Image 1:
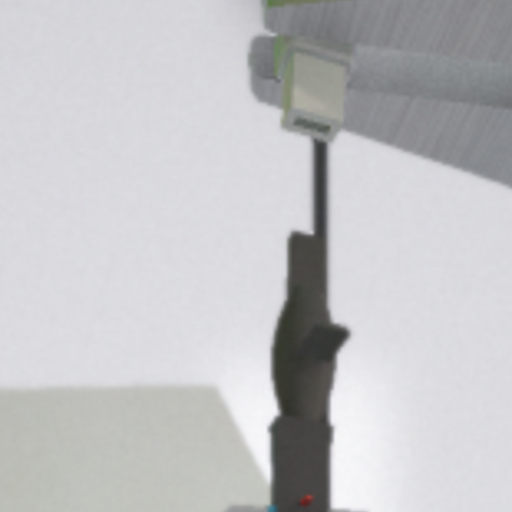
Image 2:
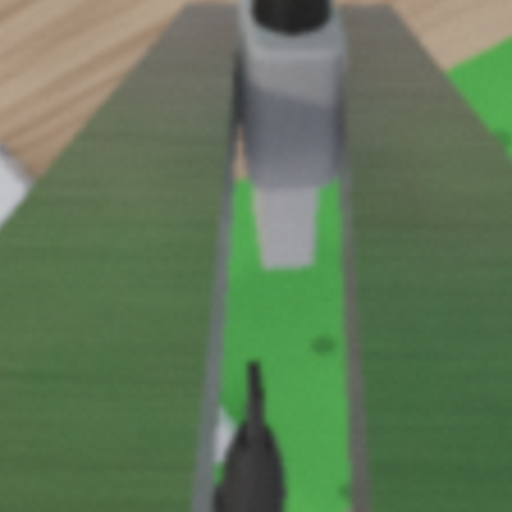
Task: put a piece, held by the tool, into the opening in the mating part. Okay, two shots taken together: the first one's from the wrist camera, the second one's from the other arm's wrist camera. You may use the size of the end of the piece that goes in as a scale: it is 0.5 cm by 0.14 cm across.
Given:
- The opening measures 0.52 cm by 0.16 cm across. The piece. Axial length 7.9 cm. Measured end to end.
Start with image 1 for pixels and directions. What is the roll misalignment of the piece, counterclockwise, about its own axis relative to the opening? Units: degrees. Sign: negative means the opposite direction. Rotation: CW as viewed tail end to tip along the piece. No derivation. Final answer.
0
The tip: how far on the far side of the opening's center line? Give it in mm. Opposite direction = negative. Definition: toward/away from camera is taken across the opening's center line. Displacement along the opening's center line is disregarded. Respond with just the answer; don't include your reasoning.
-2.1
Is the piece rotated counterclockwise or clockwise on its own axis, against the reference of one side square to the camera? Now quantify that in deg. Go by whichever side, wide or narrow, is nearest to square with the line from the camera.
Hard to tell from this view: probably between 41 degrees clockwise and 12 degrees clockwise. I'd look again from closer, or from another side.
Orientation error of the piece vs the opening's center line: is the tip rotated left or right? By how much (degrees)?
0 degrees
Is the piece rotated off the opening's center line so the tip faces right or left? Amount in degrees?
0 degrees
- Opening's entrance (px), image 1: (312, 125)
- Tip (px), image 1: (307, 236)
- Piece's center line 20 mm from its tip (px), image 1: (303, 369)
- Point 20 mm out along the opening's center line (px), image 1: (307, 243)
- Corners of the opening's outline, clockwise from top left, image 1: (296, 116), (331, 126), (327, 134), (293, 124)
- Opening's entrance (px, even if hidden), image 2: (282, 233)
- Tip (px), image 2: (255, 379)
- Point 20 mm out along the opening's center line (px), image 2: (277, 380)
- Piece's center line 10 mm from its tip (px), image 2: (254, 442)
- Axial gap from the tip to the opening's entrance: 20.6 mm
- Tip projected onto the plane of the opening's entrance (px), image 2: (259, 229)
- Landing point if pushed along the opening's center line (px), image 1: (312, 113)
